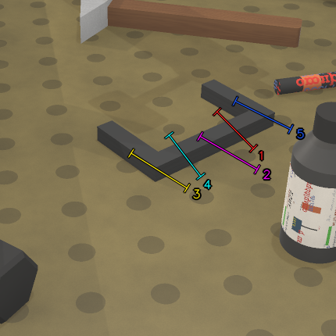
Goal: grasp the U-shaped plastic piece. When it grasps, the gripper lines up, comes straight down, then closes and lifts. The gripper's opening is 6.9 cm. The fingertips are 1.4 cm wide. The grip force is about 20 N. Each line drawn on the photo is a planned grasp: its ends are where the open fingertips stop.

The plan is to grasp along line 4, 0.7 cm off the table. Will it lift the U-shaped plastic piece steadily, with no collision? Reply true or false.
true
